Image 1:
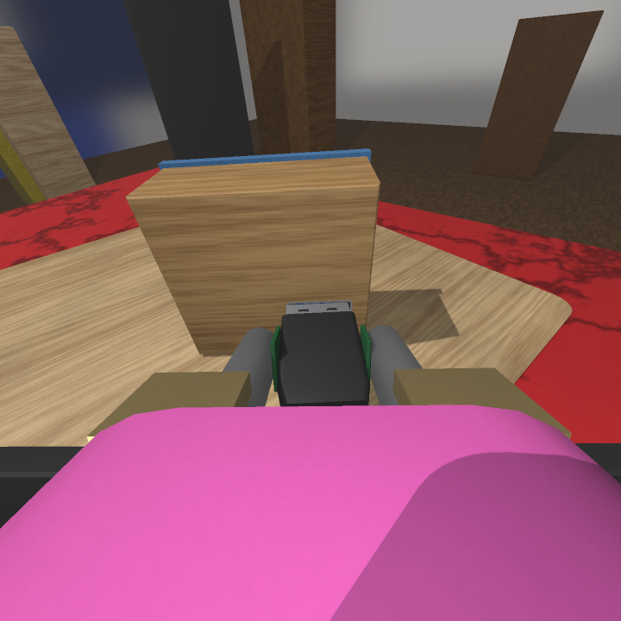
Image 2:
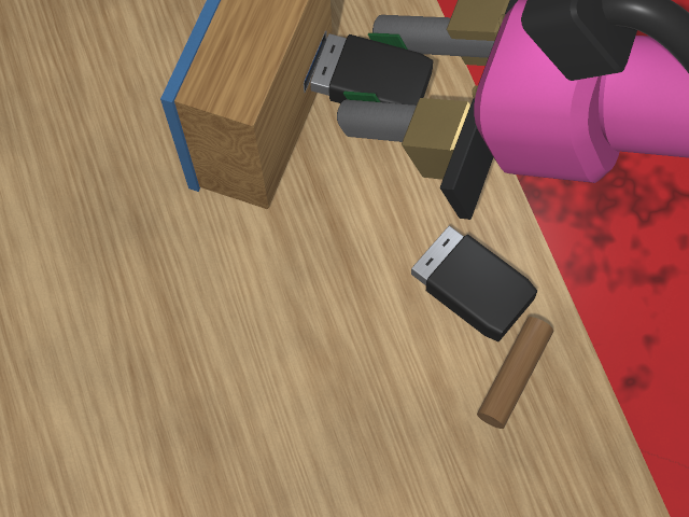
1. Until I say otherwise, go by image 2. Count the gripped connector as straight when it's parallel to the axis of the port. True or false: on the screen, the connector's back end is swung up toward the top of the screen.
True
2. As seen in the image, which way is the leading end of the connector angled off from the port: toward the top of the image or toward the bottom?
bottom
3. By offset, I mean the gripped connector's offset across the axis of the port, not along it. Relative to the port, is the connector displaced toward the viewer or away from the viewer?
Toward the viewer
